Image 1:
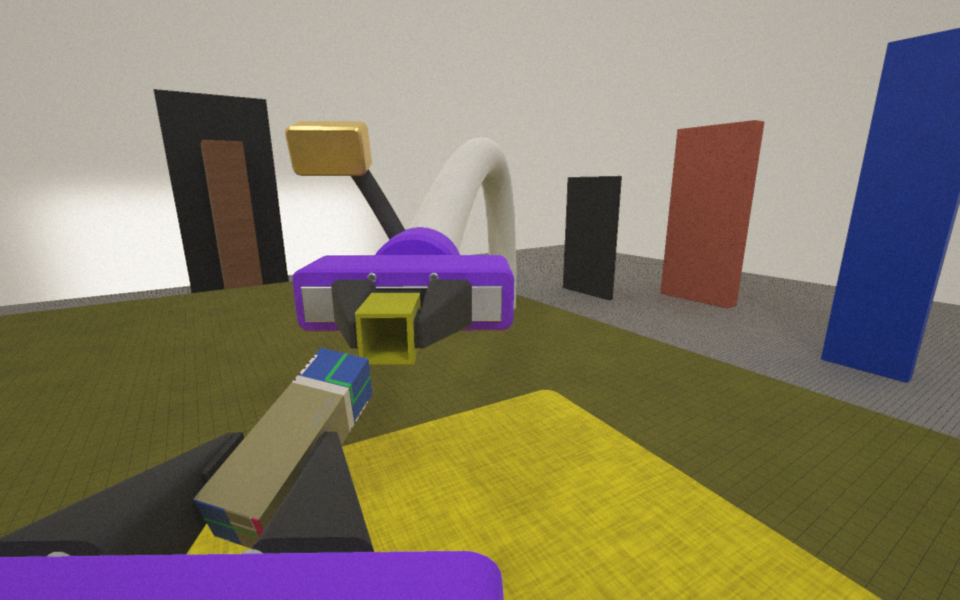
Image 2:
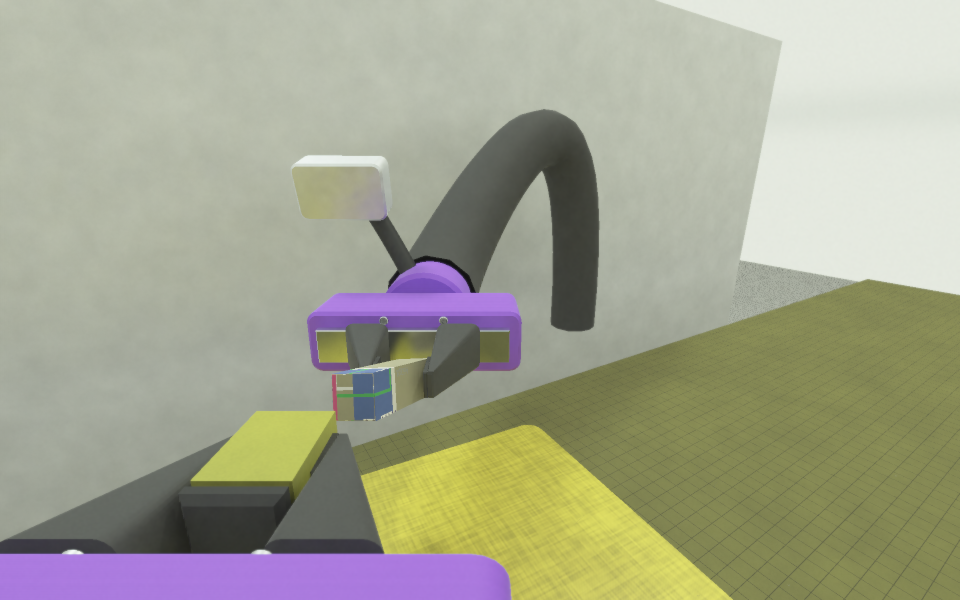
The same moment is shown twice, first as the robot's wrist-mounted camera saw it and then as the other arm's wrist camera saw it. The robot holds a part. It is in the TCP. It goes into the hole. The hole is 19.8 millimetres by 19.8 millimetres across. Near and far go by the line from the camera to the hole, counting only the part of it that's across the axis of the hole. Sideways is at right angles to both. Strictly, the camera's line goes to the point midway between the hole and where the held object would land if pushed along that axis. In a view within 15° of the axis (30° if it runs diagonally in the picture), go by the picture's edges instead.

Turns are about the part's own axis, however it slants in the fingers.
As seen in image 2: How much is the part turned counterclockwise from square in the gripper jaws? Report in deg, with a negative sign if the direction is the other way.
4

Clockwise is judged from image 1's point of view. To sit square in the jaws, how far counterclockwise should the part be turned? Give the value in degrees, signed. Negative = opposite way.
4

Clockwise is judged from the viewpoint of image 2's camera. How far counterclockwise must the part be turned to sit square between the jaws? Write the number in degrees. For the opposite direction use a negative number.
-4

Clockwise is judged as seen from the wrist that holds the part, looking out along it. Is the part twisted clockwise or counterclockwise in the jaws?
clockwise
